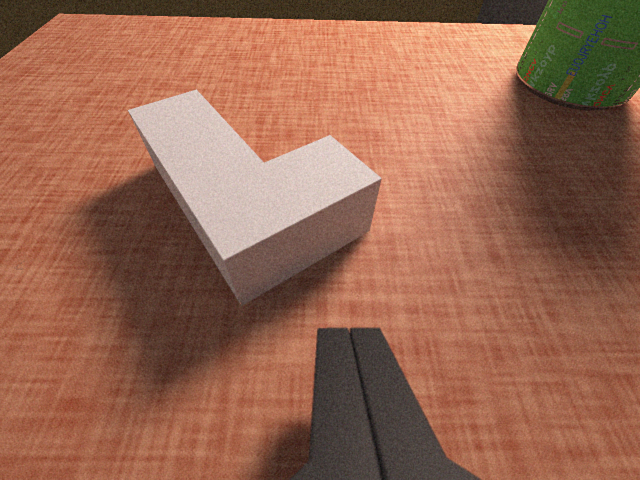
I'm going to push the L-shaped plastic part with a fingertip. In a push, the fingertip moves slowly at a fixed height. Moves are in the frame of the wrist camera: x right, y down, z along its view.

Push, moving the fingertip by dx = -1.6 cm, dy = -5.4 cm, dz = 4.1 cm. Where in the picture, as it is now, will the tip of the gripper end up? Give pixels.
[299, 178]

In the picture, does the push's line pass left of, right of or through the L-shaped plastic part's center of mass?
Right of it

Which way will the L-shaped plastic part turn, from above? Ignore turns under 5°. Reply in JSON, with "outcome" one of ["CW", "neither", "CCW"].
{"outcome": "CCW"}
